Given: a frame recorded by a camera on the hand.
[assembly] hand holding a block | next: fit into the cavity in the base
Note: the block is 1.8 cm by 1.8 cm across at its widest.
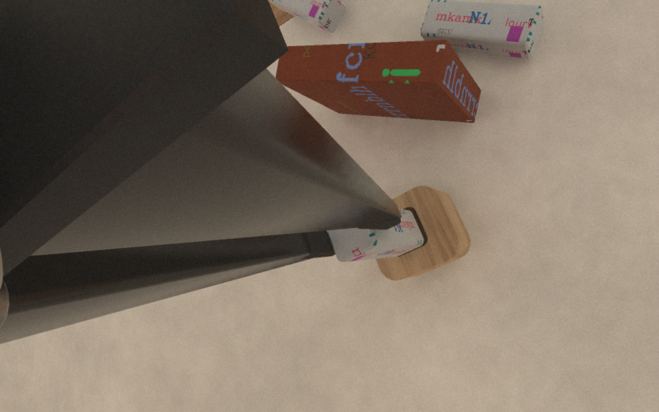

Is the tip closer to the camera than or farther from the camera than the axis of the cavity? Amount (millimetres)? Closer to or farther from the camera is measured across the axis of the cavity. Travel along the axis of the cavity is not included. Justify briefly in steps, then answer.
Tip at [401, 233], cavity at [403, 231]
Gap along the axis ≈ 1.1 mm
Pushed straight in, it lands at [402, 233]
Its miss has a component of 0.4 px farther from the camera
Scale that way ≈ 1.98 px/mm
Offset = 0.4 / 1.98 = 0.2 mm
Answer: Farther, 0.2 mm
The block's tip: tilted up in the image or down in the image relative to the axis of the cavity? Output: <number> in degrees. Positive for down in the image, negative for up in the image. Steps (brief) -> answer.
Tip at [401, 233]
50 mm back along its center line: [350, 232]
If it were straight, that would be at [350, 232]
The difference has a component of 0.6 px up in the image
At about 2.72 px/mm, that's 0.6 / 2.72 = 0.2 mm
Its rear end leans asin(0.2 / 50) = 0° that way
Answer: 0
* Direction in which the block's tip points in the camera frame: [0.53, 0.07, 0.84]
